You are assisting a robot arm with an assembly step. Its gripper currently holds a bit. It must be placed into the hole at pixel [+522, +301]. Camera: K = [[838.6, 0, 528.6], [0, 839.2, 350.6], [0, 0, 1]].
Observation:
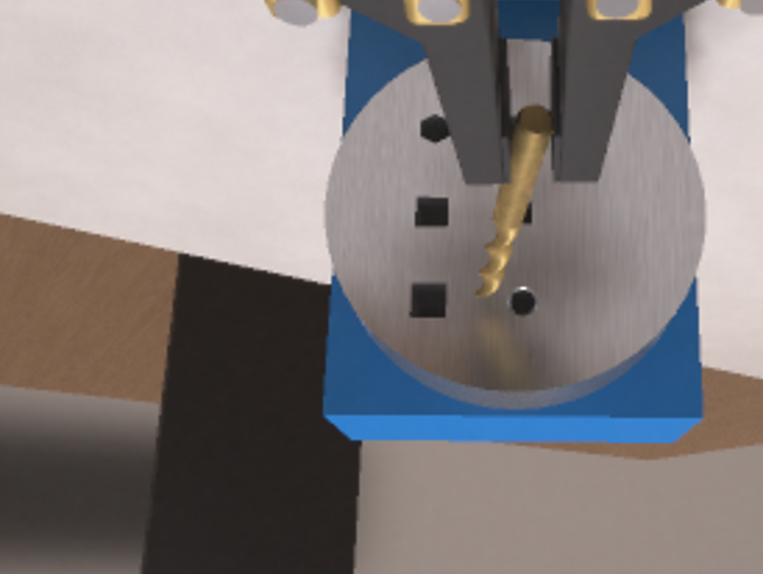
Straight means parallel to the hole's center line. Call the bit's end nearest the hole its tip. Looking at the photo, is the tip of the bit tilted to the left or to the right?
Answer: To the left.
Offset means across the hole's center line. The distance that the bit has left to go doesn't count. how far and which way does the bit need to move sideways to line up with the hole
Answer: 9 mm right
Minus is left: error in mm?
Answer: -9 mm
